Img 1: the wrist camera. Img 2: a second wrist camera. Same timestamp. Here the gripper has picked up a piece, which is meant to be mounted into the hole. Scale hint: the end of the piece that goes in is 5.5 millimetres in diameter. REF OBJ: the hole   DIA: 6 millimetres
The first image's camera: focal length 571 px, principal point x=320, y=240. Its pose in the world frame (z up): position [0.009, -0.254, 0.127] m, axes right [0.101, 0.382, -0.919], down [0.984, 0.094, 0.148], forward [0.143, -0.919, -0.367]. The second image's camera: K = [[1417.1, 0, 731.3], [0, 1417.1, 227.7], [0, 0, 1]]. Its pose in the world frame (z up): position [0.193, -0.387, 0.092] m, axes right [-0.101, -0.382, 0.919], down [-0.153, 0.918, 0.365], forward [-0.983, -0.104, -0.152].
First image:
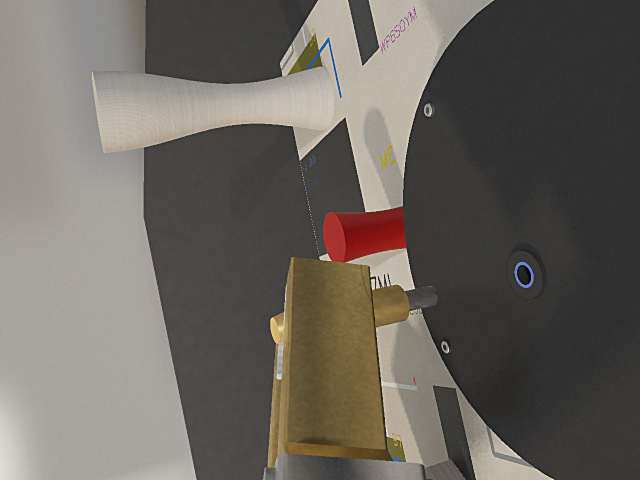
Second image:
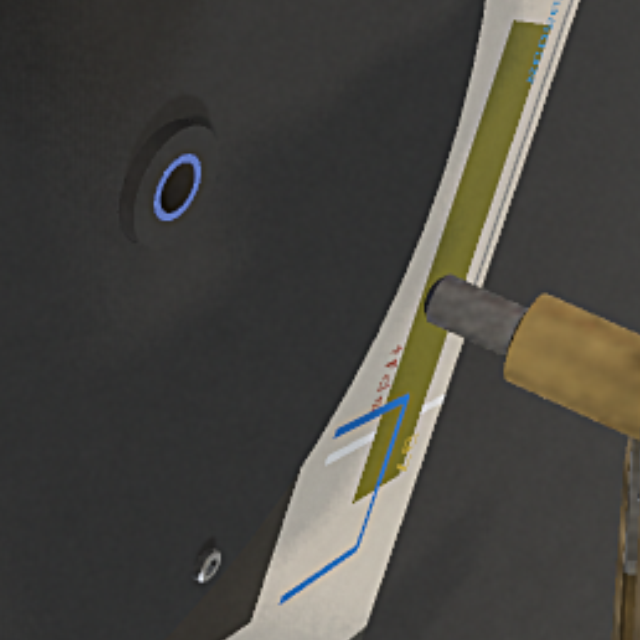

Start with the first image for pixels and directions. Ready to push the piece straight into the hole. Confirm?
Yes. It's lined up and straight, so guide it straight in.
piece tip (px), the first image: x=434, y=295
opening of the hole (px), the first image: x=524, y=274
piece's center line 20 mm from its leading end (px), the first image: x=369, y=309
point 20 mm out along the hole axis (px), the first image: x=467, y=287
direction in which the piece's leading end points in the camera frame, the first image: [0.91, -0.15, 0.39]
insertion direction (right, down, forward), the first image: [0.92, -0.15, 0.37]
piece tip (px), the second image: x=433, y=295
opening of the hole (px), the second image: x=177, y=187
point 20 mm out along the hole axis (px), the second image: x=340, y=255
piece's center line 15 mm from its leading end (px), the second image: x=561, y=352
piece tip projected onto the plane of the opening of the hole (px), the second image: x=176, y=187
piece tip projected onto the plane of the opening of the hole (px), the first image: x=524, y=275
